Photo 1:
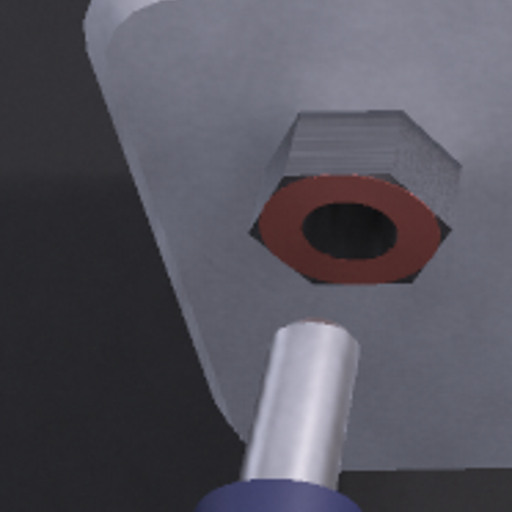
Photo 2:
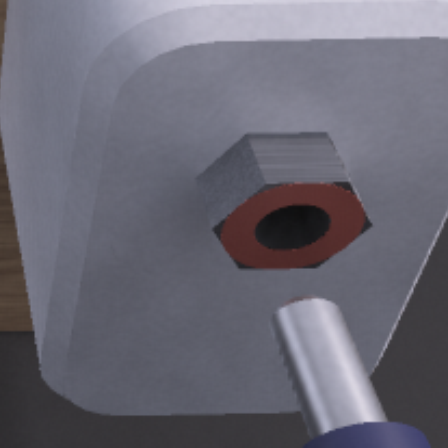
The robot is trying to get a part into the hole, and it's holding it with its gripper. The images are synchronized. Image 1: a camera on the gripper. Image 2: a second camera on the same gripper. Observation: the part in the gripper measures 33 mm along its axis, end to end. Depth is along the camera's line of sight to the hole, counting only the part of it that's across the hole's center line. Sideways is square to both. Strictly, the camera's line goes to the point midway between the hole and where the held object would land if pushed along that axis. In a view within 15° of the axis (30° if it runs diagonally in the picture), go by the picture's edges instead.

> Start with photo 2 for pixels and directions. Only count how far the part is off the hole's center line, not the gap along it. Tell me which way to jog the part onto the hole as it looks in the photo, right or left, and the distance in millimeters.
Right, 2 millimeters
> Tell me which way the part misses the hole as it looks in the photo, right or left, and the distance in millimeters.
Left, 2 millimeters
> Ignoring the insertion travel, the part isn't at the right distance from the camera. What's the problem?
It's too far from the camera.
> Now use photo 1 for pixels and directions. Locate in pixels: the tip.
(316, 335)
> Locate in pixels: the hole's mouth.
(350, 231)
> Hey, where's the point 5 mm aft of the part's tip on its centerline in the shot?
(301, 415)
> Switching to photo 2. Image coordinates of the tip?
(301, 309)
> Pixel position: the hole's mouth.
(292, 227)
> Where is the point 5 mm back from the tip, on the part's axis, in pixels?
(325, 371)
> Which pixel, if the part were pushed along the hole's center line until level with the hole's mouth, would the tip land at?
(274, 239)
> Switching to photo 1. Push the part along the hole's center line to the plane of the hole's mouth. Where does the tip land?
(336, 246)
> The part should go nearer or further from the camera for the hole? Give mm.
Nearer, 2 mm.
